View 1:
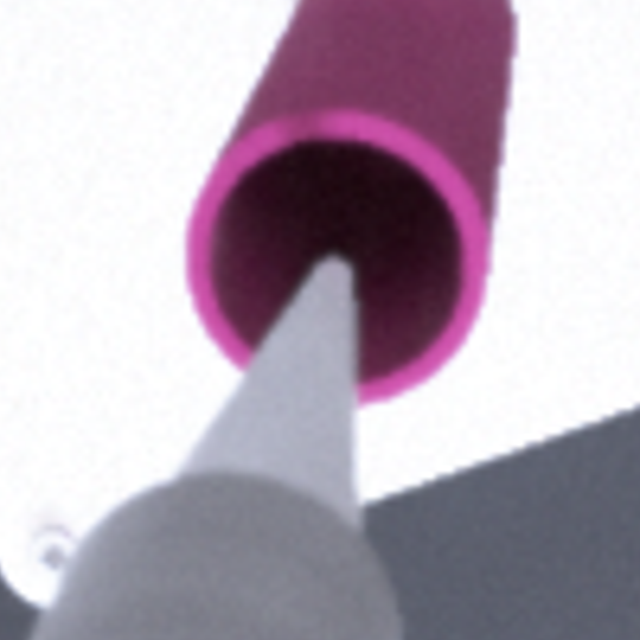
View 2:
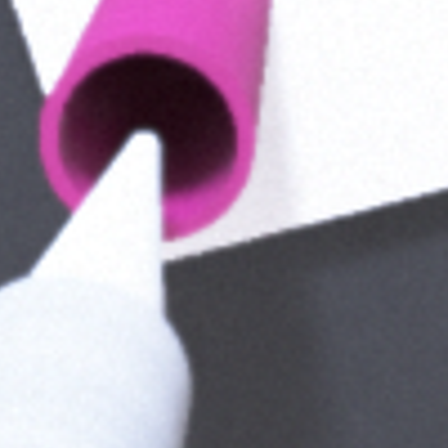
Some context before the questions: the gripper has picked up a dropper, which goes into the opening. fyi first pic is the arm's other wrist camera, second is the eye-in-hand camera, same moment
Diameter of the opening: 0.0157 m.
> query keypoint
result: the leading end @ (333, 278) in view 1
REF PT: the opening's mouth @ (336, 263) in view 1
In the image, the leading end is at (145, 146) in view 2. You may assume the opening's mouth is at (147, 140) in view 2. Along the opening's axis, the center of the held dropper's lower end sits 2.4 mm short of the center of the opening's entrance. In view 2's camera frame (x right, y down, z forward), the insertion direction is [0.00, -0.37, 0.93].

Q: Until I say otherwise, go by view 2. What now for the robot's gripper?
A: It's lined up and straight, so guide it straight in.
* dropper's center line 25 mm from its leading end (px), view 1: (292, 415)
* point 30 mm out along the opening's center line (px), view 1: (285, 426)
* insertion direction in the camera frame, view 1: [0.00, -0.37, 0.93]
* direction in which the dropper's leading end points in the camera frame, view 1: [0.00, -0.37, 0.93]
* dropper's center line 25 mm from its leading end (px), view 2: (115, 239)
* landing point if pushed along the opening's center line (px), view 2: (147, 138)
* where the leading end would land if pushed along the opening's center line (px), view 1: (337, 266)
